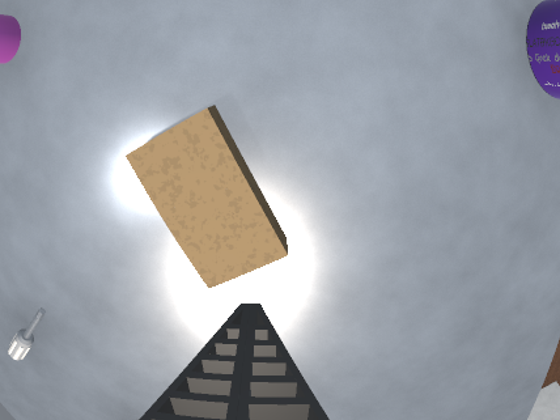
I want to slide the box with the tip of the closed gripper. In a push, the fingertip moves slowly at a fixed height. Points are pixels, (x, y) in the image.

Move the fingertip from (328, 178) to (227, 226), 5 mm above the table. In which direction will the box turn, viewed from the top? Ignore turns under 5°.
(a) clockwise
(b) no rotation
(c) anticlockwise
a
